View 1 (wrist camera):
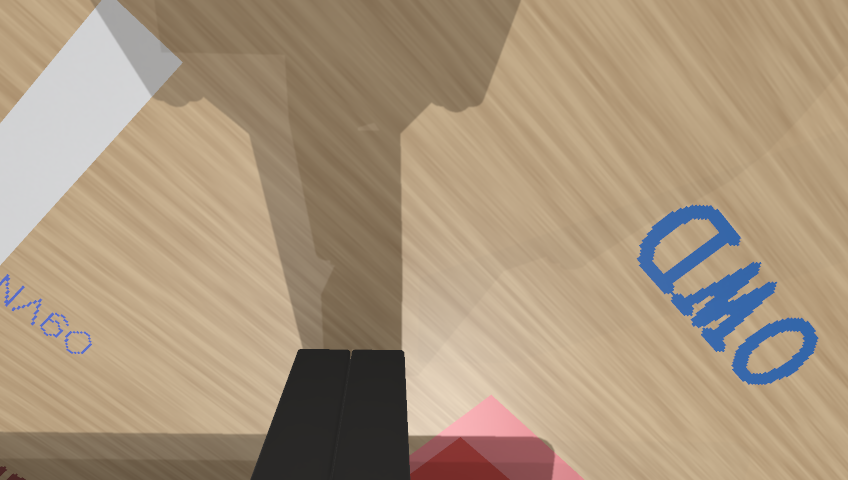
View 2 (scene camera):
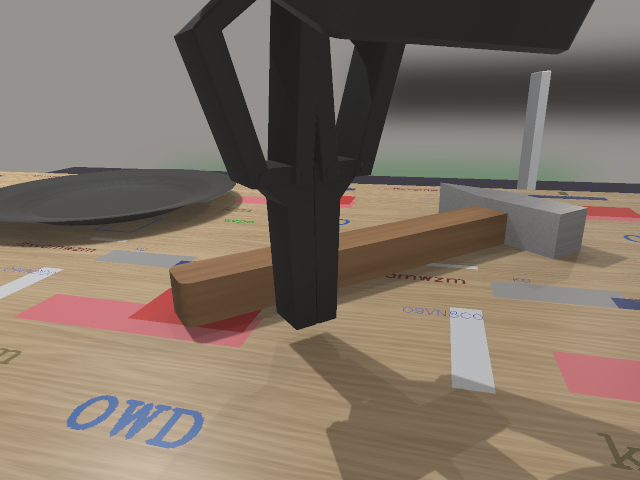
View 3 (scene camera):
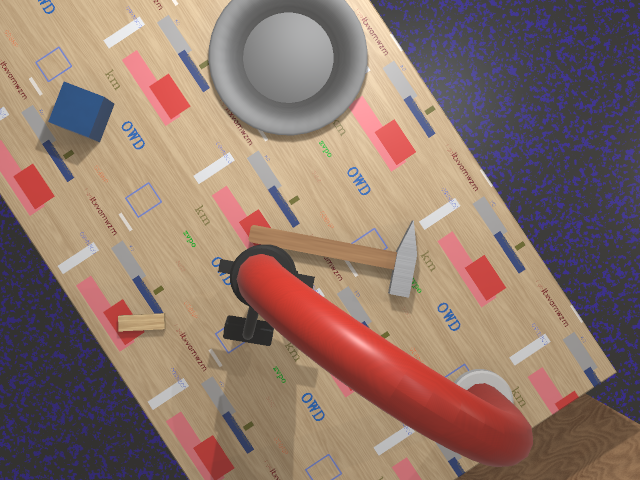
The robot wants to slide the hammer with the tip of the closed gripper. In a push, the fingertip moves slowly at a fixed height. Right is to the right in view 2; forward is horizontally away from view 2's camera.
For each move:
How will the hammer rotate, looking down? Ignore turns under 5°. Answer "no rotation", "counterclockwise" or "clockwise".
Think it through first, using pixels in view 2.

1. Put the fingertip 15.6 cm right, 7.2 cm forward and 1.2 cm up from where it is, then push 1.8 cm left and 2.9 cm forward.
Center of mass: (495, 220)
Path: (592, 230) to (535, 217)
The line of the push goes through the center of mass.
That leaves almost no lever to turn it.
Answer: no rotation
